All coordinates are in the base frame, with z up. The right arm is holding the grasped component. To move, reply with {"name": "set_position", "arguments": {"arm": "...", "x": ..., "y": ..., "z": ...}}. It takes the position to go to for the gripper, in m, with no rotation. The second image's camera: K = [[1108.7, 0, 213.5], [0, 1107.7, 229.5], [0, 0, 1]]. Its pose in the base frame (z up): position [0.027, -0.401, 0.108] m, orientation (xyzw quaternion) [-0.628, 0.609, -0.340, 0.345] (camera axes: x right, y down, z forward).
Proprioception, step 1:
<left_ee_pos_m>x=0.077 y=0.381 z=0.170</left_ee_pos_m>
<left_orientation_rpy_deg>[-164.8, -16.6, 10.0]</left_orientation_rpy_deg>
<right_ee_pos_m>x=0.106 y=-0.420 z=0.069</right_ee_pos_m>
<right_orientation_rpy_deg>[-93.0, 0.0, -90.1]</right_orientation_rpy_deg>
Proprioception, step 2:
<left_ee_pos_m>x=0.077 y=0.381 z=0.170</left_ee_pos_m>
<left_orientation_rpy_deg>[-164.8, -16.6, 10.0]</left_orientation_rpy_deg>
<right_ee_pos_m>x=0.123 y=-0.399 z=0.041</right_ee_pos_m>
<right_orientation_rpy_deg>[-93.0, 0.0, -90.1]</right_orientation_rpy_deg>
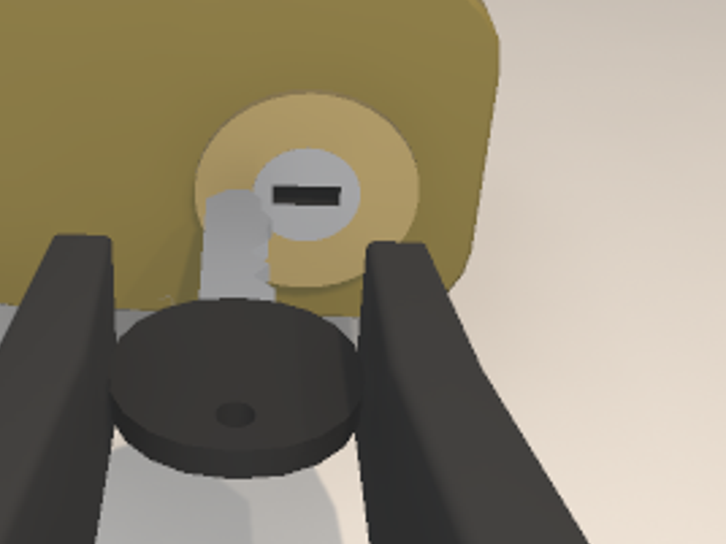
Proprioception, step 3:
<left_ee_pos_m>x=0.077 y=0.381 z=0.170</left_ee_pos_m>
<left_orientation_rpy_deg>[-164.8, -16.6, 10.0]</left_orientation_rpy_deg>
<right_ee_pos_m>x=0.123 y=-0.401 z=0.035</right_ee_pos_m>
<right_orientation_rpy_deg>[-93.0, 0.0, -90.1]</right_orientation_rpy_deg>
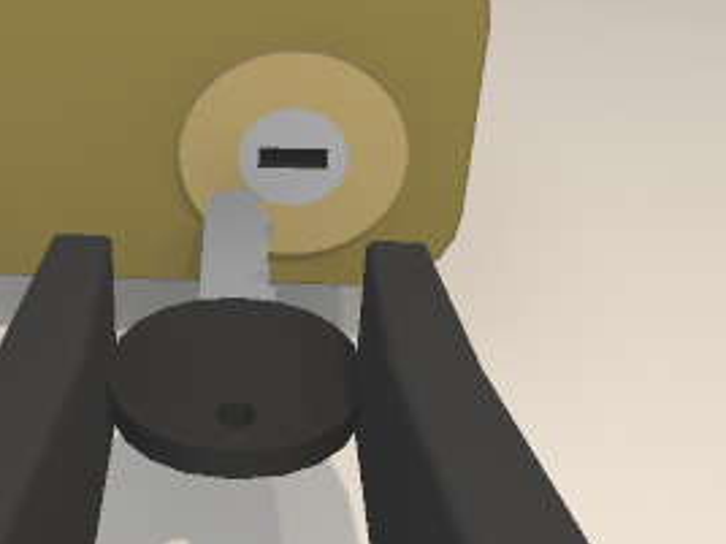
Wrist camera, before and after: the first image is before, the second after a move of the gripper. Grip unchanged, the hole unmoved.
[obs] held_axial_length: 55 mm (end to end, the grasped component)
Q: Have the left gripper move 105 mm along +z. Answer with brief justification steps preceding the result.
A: Now at x=0.077 y=0.381 z=0.170
Move by x=0.000 y=0.000 z=0.105
x: 0.077 + 0.000 = 0.077
y: 0.381 + 0.000 = 0.381
z: 0.170 + 0.105 = 0.275
=> {"name": "set_position", "arguments": {"arm": "left", "x": 0.077, "y": 0.381, "z": 0.275}}
